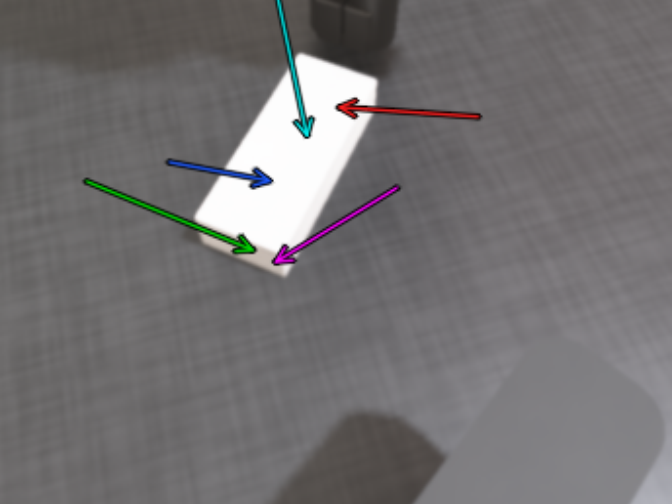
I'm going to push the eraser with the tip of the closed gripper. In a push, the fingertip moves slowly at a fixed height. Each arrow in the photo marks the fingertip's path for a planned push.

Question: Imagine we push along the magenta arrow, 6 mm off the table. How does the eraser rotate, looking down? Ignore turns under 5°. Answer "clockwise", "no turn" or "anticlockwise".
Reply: clockwise
